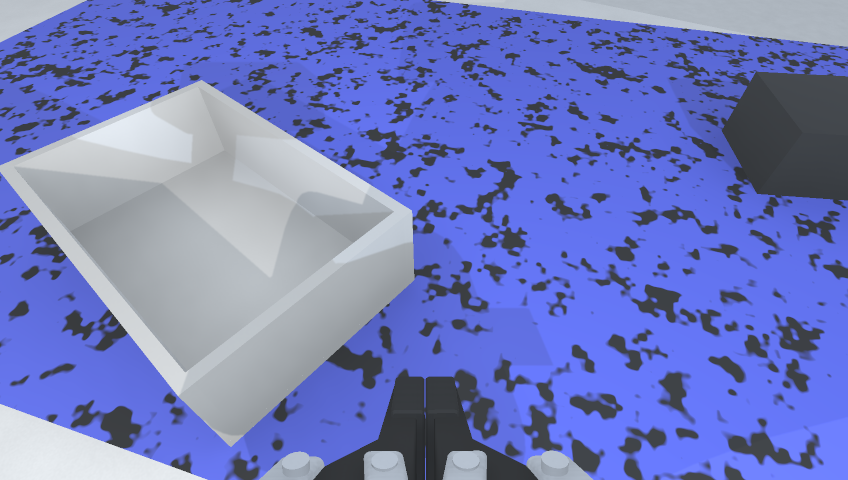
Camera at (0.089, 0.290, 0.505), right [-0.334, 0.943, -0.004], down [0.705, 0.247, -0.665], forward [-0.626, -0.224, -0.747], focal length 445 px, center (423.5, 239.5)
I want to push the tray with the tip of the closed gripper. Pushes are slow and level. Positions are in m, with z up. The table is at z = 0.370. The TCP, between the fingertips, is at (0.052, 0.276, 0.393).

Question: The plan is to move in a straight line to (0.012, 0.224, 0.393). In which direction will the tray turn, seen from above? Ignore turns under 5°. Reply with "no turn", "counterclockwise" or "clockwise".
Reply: counterclockwise

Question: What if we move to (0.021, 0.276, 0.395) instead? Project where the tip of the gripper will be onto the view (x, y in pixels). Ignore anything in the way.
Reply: (460, 317)

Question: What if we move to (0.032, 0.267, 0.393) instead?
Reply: (419, 340)

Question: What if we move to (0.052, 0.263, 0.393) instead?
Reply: (376, 402)
